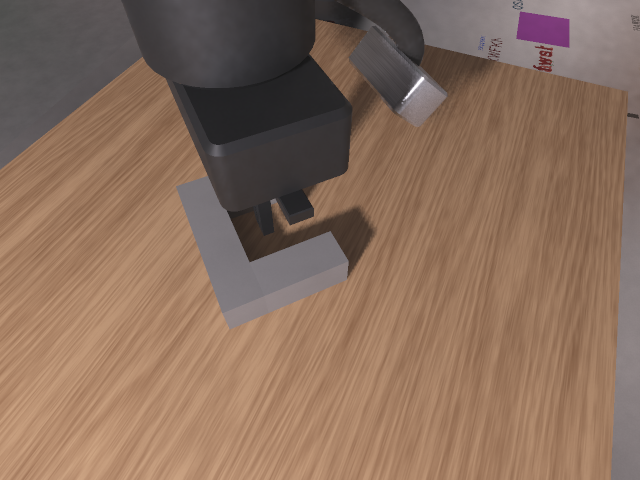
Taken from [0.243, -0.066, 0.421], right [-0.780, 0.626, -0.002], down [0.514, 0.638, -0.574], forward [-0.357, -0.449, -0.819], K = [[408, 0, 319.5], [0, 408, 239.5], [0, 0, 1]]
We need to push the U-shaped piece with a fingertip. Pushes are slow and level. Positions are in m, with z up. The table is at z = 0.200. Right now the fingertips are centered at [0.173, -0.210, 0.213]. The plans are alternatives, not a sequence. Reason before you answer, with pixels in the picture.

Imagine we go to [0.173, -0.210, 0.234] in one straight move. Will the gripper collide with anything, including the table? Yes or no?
Path of the gripper's tip: [265, 227] to [261, 205]
Height above the table: 0.013 m to 0.034 m
Nothing is in the way.
Answer: No

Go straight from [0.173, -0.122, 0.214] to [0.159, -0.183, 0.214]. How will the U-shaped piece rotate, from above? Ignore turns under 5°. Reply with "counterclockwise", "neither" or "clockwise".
Center of mass: [248, 235]
Path: [358, 326] to [310, 240]
Looking along the push, its line passes 0.032 m right of the center of mass.
Pushing on the right turns it counterclockwise.
Answer: counterclockwise

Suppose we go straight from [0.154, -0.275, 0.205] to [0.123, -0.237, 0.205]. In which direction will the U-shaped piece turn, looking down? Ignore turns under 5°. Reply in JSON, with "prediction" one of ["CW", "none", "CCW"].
Center of mass: [248, 235]
Path: [238, 165] to [302, 174]
Looking along the push, its line passes 0.063 m left of the center of mass.
Pushing on the left turns it clockwise.
Answer: {"prediction": "CW"}

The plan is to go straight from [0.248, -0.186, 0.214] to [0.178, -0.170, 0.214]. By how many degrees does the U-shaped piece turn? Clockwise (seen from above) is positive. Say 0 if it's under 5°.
Center of mass: [248, 235]
Path: [176, 321] to [297, 272]
Looking along the push, its line passes 0.040 m right of the center of mass.
Pushing on the right turns it counterclockwise.
Answer: -35

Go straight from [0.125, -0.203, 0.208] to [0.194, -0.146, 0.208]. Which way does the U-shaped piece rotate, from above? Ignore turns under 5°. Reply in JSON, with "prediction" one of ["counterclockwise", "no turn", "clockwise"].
Center of mass: [248, 235]
Path: [331, 201] to [300, 321]
Looking along the push, its line passes 0.045 m left of the center of mass.
Pushing on the left turns it clockwise.
Answer: {"prediction": "clockwise"}

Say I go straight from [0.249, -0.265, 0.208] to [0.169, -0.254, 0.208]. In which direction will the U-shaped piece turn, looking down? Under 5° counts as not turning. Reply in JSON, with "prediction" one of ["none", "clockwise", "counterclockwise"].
Center of mass: [248, 235]
Path: [119, 236] to [236, 188]
Looking along the push, its line passes 0.043 m left of the center of mass.
Pushing on the left turns it clockwise.
Answer: {"prediction": "clockwise"}

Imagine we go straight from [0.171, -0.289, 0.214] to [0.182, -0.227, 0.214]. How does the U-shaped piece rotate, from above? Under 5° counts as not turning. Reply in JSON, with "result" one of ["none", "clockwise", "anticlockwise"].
Center of mass: [248, 235]
Path: [205, 156] to [239, 216]
The line of the push goes through the center of mass.
That leaves almost no lever to turn it.
Answer: {"result": "none"}

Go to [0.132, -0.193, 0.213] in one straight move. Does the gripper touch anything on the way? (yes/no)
Path of the gripper's tip: [265, 227] to [332, 211]
Height above the table: 0.013 m to 0.013 m
Nothing is in the way.
Answer: no
